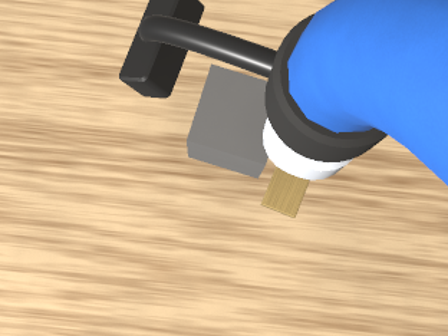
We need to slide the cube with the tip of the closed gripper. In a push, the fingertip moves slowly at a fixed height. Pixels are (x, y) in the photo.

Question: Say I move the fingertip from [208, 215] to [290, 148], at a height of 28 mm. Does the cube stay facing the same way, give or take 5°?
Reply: No

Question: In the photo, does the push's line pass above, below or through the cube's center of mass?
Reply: Below it

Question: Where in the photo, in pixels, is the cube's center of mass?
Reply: [235, 124]
